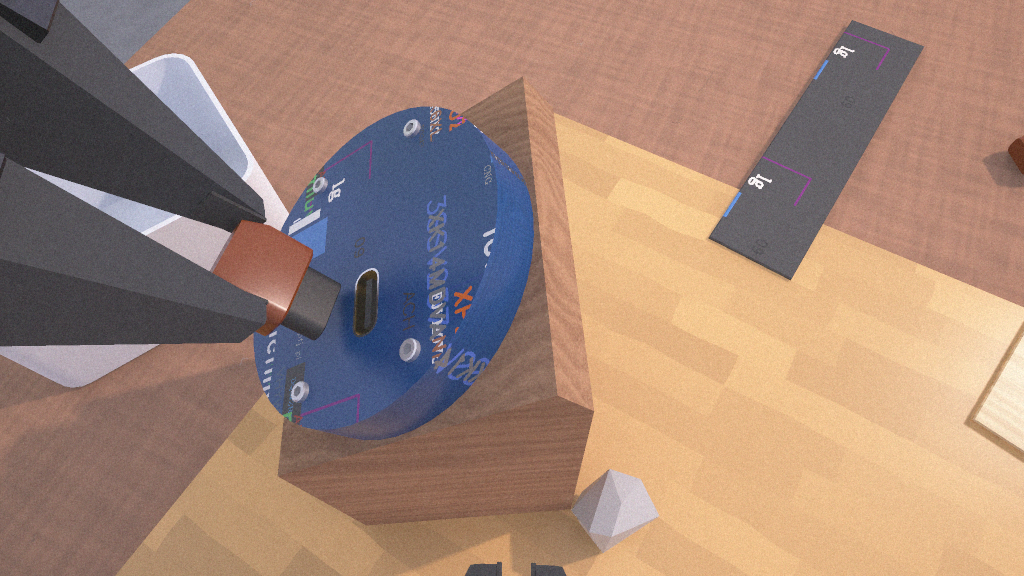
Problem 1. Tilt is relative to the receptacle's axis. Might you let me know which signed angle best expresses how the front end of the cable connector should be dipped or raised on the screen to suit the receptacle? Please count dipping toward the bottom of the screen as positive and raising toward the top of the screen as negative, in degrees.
-5°
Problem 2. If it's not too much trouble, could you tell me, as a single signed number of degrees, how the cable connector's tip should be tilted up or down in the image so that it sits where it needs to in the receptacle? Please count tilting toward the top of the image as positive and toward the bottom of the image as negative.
+5°
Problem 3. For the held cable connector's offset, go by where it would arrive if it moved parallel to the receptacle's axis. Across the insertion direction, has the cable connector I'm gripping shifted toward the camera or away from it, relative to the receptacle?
It has shifted away from the camera.
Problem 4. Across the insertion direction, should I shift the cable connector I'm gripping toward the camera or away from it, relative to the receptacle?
I should shift it toward the camera.
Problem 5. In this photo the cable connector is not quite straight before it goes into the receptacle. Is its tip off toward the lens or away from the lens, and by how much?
Toward the lens, 20°
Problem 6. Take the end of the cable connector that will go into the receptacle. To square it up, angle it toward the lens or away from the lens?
Away from the lens
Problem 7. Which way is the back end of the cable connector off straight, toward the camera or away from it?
Away from the camera, by 20°.
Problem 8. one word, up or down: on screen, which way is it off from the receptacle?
down
